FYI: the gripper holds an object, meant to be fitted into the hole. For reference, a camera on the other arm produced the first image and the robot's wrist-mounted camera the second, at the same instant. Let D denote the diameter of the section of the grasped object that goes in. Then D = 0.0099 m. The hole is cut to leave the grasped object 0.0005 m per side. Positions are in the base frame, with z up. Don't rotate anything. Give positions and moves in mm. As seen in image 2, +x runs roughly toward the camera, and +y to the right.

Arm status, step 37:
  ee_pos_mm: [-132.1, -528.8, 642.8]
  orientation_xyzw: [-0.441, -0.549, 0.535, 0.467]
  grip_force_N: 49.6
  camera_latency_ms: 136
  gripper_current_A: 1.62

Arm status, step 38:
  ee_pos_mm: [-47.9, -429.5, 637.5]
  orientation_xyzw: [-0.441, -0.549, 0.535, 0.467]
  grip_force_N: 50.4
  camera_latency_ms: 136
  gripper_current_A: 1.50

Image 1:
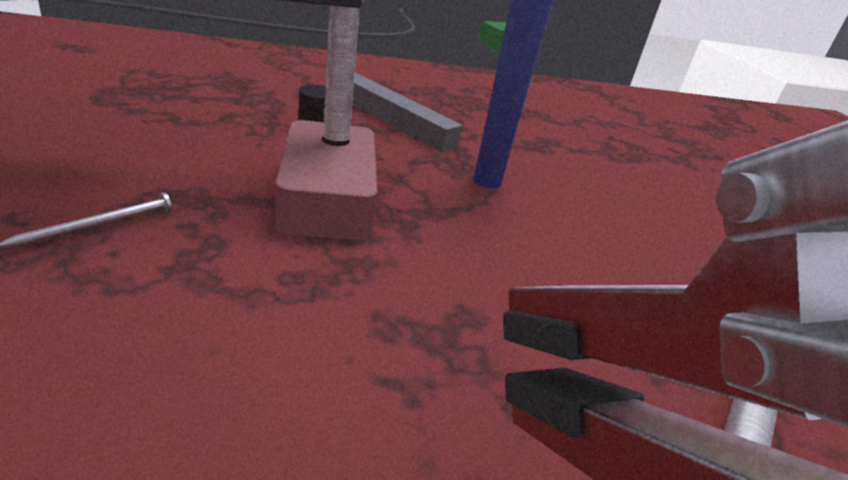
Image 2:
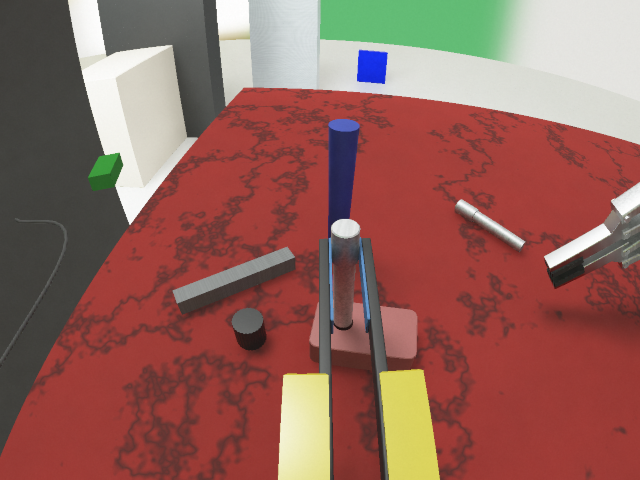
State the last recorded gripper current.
1.50 A
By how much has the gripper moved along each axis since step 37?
[84.2, 99.3, -5.3]
